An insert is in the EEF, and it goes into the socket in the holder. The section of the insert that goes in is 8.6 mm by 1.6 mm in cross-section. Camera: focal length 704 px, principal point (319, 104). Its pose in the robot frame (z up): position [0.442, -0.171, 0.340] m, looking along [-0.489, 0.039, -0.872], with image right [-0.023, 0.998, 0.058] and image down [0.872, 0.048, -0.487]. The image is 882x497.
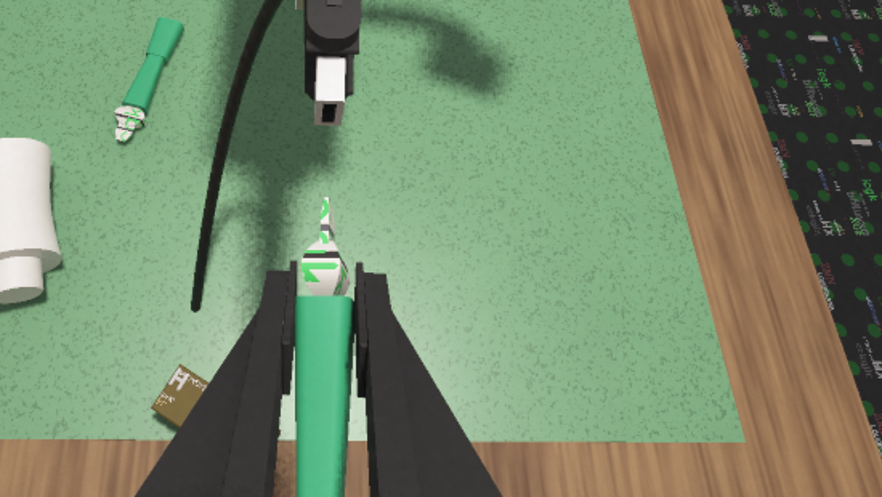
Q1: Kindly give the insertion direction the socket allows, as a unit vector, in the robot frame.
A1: [-1.00, 0.00, 0.09]
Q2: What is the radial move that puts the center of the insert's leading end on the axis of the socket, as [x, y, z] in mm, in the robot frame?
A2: [0.0, -0.3, -0.2]
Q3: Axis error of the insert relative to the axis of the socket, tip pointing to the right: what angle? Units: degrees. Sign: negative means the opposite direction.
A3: 0
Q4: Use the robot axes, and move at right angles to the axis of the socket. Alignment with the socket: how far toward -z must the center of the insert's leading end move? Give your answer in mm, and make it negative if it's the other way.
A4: 0.2
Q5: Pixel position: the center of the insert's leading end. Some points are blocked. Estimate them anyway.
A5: (328, 200)
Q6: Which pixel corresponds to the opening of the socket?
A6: (328, 113)
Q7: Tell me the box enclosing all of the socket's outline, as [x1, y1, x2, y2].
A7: [321, 103, 336, 122]
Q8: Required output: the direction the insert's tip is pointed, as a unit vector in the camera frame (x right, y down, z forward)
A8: [0.03, -0.91, 0.42]
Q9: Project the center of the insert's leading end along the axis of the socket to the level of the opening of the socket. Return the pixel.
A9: (330, 113)
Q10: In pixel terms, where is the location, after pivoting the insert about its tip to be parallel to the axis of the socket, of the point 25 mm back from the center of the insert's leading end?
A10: (325, 332)
